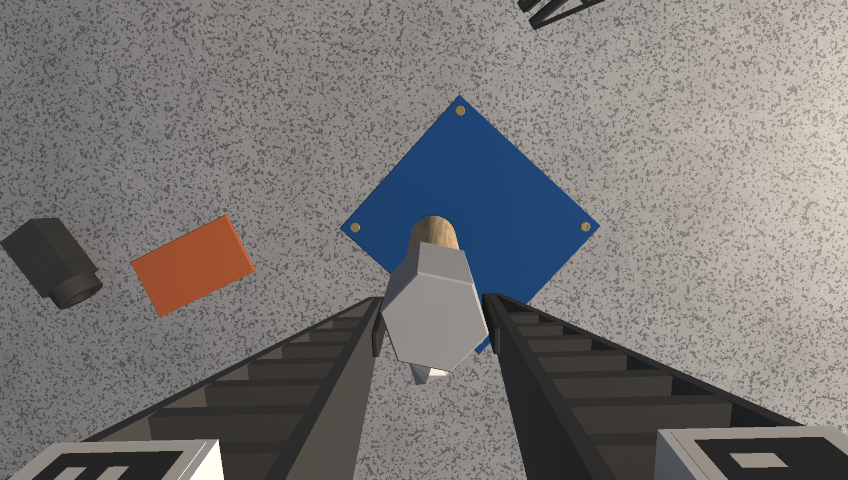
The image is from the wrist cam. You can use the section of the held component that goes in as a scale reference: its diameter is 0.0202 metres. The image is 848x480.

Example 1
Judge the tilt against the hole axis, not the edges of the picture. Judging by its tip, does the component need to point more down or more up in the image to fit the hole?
down

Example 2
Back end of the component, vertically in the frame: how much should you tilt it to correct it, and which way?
8°, up

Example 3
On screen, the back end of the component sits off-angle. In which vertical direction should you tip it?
Up
